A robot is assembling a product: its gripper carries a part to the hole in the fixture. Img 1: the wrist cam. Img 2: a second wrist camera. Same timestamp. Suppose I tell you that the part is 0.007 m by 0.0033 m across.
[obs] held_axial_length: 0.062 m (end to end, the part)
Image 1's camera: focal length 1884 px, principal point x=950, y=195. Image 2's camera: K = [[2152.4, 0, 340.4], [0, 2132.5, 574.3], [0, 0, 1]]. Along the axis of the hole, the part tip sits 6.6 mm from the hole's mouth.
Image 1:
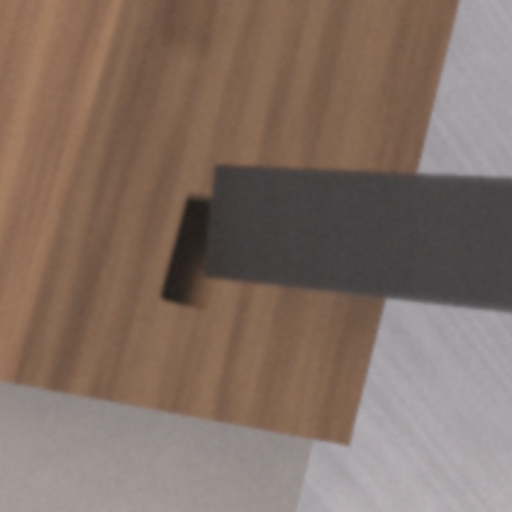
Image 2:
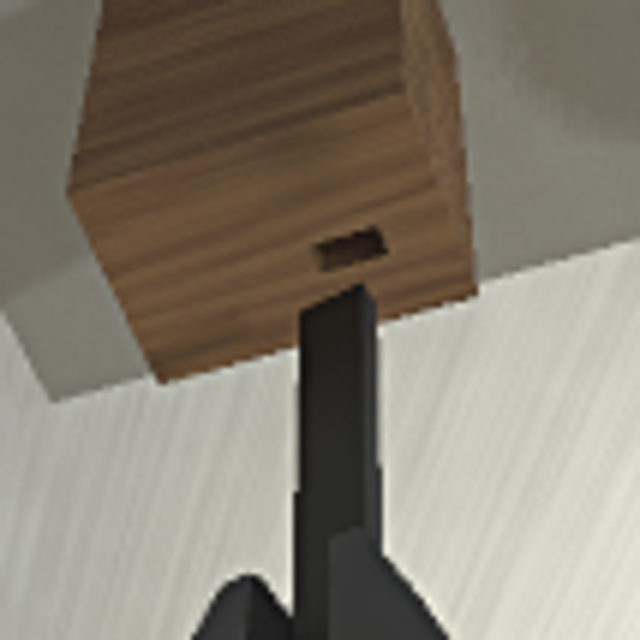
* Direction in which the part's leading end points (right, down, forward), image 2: [0.00, -0.65, 0.76]
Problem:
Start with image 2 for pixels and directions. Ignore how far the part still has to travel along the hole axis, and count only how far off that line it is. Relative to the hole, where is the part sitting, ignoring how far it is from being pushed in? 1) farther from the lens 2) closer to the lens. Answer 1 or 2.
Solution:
1
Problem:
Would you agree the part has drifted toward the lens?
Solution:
No
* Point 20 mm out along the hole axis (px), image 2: x=349, y=366
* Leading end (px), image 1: x=231, y=222
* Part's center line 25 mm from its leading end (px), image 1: x=478, y=242
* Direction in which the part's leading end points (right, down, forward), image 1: [-0.77, -0.03, 0.63]
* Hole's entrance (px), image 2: x=348, y=250
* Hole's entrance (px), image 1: x=198, y=251
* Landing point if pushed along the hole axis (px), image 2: x=338, y=271
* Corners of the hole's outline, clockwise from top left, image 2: x=307, y=245, x=378, y=225, x=389, y=254, x=319, y=274
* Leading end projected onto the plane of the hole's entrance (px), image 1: x=177, y=218
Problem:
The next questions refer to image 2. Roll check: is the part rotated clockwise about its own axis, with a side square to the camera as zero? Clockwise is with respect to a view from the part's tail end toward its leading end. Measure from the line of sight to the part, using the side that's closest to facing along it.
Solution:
No
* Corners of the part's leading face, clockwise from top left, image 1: x=212, y=164, x=261, y=169, x=250, y=280, x=201, y=277
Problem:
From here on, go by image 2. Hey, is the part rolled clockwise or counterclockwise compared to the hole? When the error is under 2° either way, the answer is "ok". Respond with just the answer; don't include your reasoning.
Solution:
Counterclockwise
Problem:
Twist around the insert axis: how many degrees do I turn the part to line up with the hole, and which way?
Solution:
10.1°, clockwise
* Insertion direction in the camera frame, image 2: [0.00, -0.65, 0.76]
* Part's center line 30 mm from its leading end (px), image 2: x=338, y=498
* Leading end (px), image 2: x=338, y=307
